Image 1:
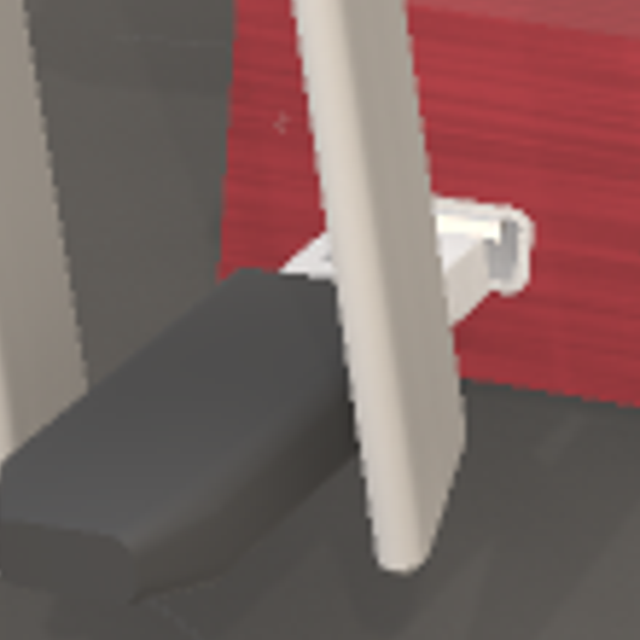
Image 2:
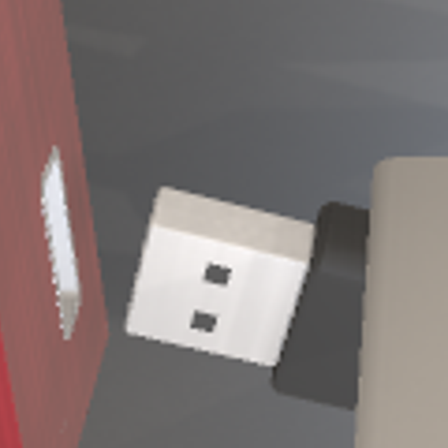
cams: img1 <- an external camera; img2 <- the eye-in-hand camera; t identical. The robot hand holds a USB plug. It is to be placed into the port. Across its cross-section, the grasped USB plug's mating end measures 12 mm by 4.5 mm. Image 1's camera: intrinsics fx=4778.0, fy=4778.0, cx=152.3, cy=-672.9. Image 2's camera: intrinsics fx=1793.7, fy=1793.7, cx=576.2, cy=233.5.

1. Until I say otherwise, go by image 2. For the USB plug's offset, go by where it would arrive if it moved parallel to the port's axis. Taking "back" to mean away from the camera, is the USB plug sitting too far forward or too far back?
too far forward

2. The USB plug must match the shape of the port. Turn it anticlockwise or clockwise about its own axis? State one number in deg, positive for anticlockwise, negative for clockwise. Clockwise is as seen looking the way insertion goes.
-12

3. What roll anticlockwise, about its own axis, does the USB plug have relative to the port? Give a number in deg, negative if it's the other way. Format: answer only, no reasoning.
12

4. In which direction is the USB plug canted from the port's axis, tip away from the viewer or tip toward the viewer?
Toward

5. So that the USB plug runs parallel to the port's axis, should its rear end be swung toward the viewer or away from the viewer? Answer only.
Toward

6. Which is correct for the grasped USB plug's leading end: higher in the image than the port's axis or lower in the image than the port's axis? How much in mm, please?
Lower, 1.3 mm

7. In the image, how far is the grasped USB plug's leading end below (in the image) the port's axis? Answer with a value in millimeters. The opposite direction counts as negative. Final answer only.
1.3

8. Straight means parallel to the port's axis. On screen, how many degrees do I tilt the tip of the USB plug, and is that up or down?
15°, down
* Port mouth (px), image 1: [432, 238]
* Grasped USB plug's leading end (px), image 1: [415, 255]
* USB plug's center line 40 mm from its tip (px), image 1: [131, 501]
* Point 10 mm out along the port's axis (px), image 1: [409, 304]
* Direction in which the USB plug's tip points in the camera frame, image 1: [0.51, -0.24, 0.83]
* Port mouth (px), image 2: [61, 244]
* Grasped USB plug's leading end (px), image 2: [140, 259]
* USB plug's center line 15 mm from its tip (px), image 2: [333, 306]
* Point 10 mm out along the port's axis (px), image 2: [193, 241]
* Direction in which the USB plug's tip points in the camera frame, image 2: [-0.95, -0.24, -0.21]
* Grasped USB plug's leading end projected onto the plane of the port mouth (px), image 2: [57, 261]
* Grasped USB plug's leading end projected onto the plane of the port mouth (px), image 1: [429, 214]
